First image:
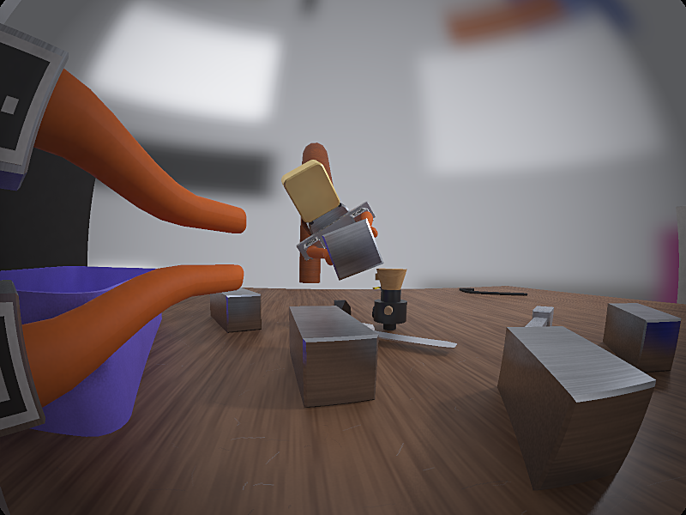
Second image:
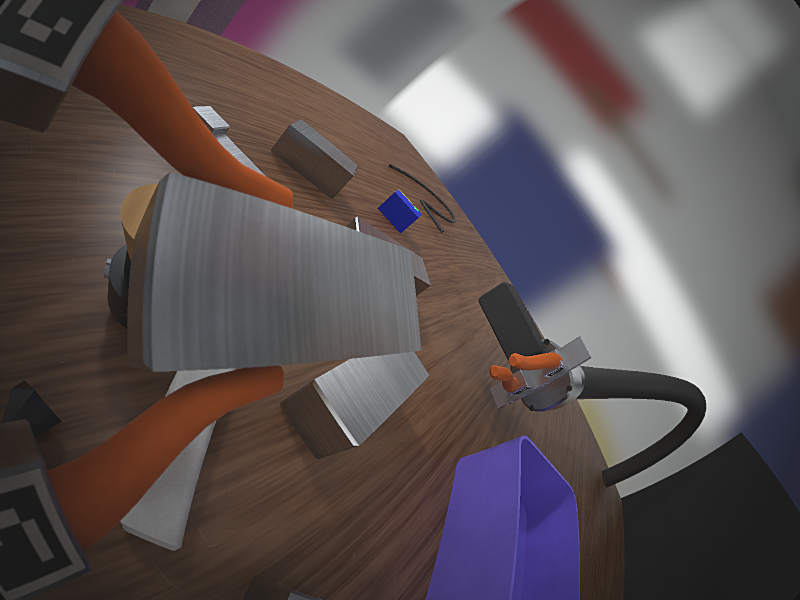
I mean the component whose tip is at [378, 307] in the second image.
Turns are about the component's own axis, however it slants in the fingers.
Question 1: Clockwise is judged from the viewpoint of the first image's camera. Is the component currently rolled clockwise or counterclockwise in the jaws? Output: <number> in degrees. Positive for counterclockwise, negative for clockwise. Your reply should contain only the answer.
-12
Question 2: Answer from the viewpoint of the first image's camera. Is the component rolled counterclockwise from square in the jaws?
no
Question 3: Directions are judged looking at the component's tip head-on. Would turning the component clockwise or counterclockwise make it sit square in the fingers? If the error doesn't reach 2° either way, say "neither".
counterclockwise
